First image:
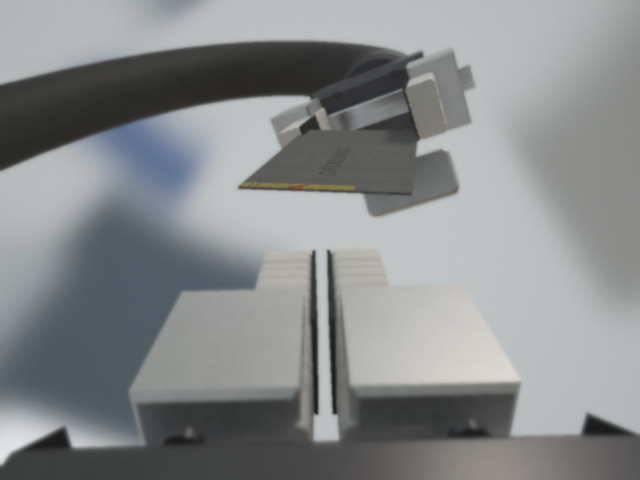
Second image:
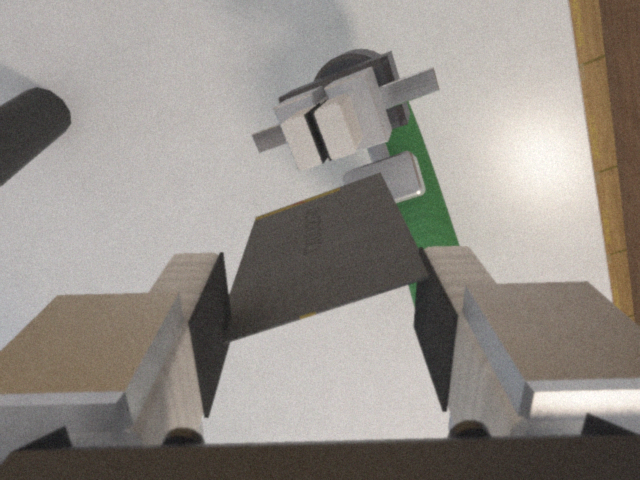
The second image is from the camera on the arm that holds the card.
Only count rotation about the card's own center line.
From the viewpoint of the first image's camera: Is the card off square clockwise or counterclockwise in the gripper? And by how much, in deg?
Clockwise, 19.0 degrees
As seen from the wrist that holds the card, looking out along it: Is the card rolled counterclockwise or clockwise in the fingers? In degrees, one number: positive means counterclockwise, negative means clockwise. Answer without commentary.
+19.0
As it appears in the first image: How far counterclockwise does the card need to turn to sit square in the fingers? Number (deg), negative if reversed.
+19.0
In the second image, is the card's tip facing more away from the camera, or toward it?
Away
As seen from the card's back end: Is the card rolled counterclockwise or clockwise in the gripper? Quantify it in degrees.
Counterclockwise, 19.0 degrees
